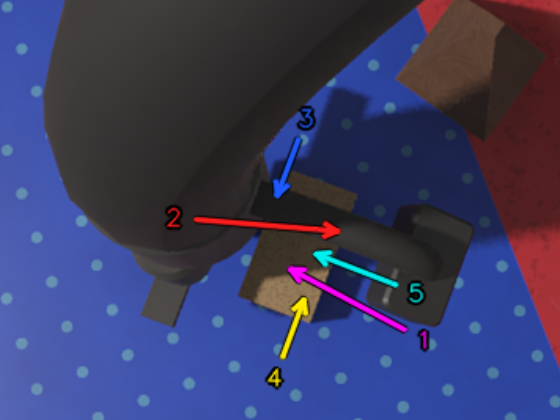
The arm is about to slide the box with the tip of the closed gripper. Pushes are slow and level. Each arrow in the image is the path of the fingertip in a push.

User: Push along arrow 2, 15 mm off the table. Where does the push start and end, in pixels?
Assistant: From (195, 219) to (337, 231)

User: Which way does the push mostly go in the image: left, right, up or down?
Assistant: right

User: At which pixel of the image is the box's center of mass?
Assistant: (298, 246)

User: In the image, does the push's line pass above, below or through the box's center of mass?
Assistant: Above it

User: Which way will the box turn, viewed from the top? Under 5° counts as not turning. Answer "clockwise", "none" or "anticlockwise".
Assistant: clockwise
